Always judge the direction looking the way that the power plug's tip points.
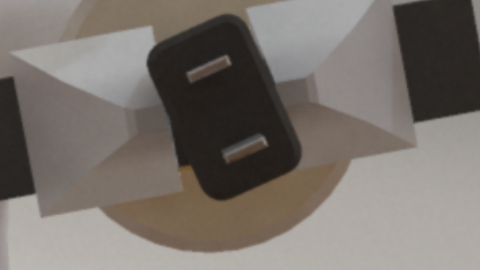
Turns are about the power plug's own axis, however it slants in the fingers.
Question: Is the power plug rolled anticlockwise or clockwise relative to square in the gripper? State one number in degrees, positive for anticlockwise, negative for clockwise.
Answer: -14
